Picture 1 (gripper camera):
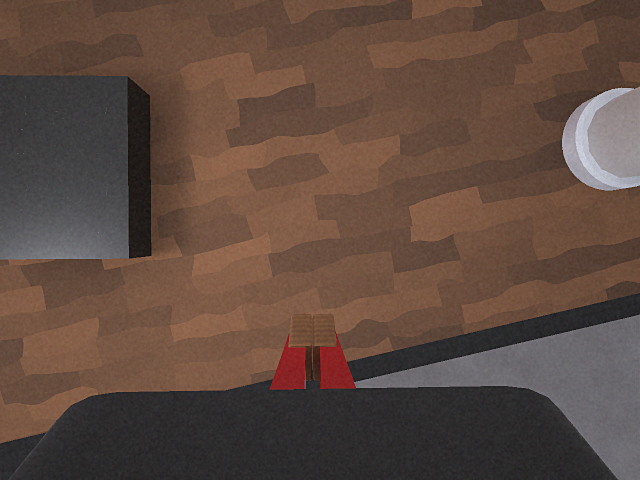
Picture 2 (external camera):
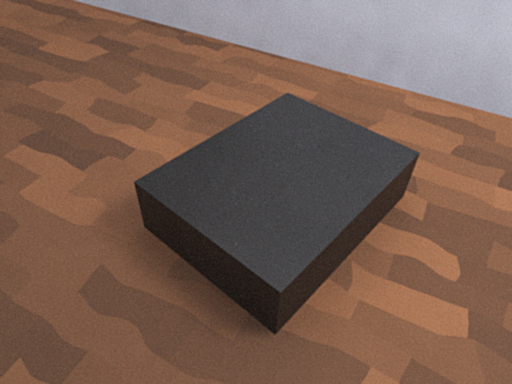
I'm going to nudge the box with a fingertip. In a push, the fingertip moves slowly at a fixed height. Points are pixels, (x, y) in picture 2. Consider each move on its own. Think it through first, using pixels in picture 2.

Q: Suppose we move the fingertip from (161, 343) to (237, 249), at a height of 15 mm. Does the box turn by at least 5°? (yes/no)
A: Center of mass: (282, 189)
The line of the push goes through the center of mass.
That leaves almost no lever to turn it.
Answer: no

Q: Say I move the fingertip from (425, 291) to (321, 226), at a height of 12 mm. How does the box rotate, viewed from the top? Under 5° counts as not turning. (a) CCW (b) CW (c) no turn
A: Center of mass: (282, 189)
Looking along the push, its line passes 3 mm left of the center of mass.
That leaves almost no lever to turn it.
Answer: c
